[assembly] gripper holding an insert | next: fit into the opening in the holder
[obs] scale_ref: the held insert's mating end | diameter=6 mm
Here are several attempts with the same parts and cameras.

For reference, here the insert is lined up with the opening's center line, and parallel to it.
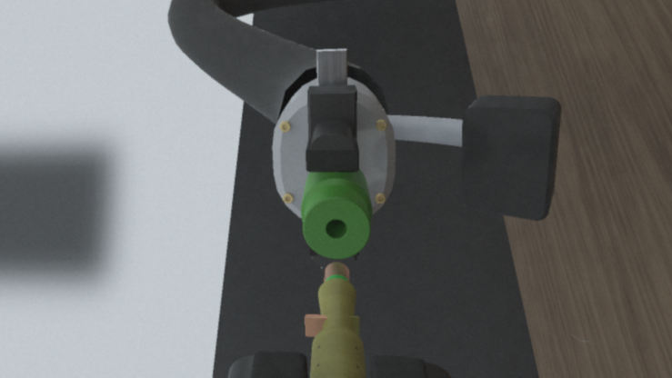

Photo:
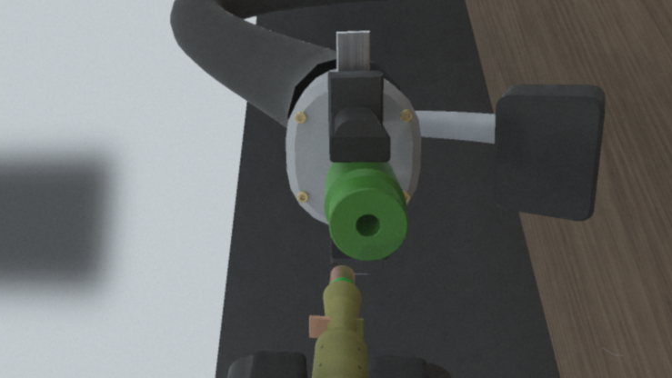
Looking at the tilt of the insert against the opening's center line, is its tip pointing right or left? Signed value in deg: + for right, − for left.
2

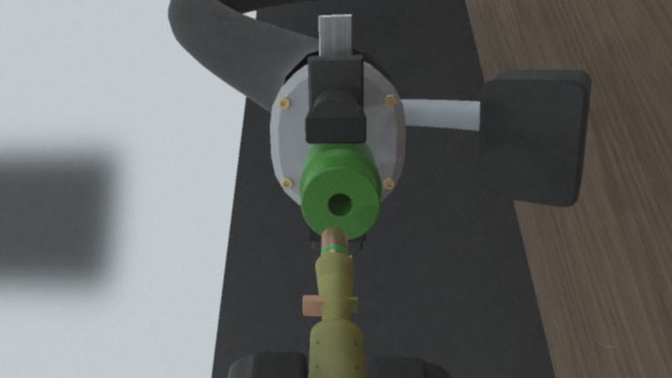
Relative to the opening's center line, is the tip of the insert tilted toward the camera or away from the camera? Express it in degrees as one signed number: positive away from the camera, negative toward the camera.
-17
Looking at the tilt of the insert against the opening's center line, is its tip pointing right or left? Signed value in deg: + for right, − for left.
-1

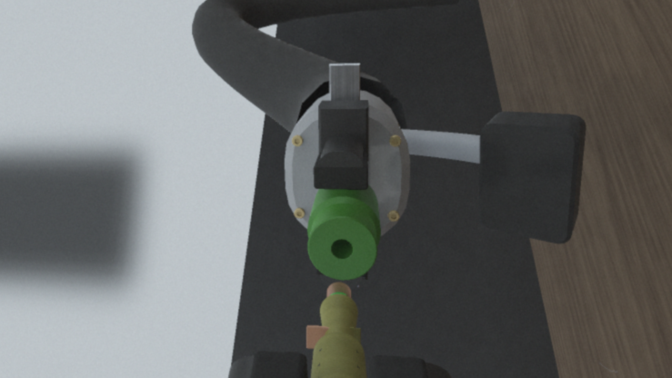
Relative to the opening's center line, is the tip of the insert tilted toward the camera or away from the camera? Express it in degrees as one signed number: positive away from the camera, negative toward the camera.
7
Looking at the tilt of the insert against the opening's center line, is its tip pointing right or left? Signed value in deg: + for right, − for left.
-2
